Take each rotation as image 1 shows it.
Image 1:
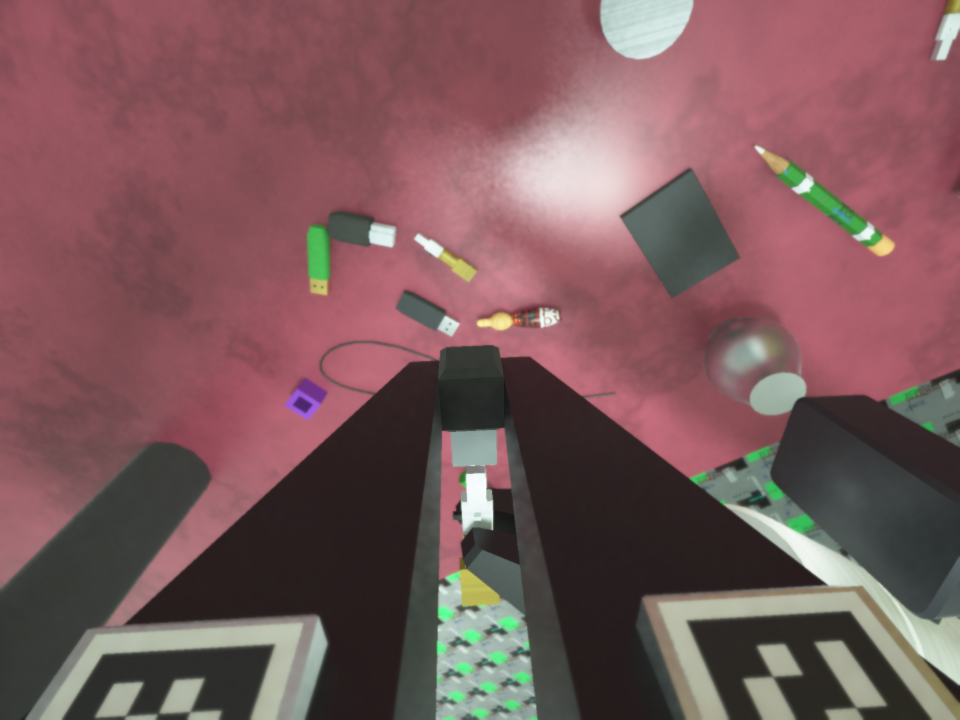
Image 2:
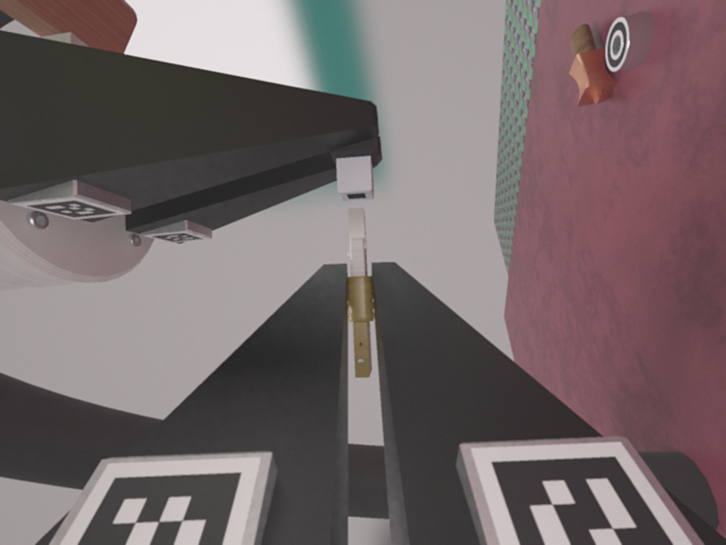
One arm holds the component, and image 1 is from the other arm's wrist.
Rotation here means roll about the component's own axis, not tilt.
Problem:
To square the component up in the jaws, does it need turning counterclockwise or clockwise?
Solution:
Counterclockwise
